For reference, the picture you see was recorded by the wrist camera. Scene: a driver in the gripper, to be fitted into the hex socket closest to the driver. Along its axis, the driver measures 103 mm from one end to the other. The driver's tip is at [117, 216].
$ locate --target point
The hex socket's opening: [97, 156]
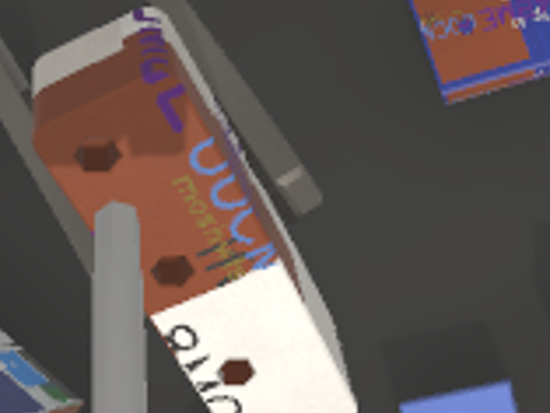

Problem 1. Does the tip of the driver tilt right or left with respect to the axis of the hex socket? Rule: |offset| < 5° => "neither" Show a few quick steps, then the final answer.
Tip at [117, 216]
20 mm back along its center line: [118, 342]
If it were straight, that would be at [127, 332]
The difference has a component of 8.8 px left
At about 10.18 px/mm, that's 8.8 / 10.18 = 0.9 mm
Its tail end leans asin(0.9 / 20) = 3° that way, so its tip points right
Answer: neither
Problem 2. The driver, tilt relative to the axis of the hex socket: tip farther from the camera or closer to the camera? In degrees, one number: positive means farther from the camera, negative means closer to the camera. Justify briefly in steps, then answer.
If it were straight, the driver would be seen about 35° from end-on
It's seen about 38° from end-on
Its tail end leans 38 - 35 = 3° farther from the camera, so its tip points closer to the camera
Answer: -3
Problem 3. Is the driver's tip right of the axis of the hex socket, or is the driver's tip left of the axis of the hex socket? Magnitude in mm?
1.7 mm right
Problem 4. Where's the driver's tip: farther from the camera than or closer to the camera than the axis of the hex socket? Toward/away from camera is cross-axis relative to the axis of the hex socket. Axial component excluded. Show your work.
Tip at [117, 216], hex socket at [97, 156]
Gap along the axis ≈ 21.2 mm
Pushed straight in, it lands at [108, 121]
Its miss has a component of 33.3 px closer to the camera
Scale that way ≈ 6.72 px/mm
Offset = 33.3 / 6.72 = 5.0 mm
Answer: closer
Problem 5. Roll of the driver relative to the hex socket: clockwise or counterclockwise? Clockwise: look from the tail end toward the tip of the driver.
clockwise
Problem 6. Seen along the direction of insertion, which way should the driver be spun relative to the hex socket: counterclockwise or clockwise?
It should be spun counterclockwise.
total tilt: 4°
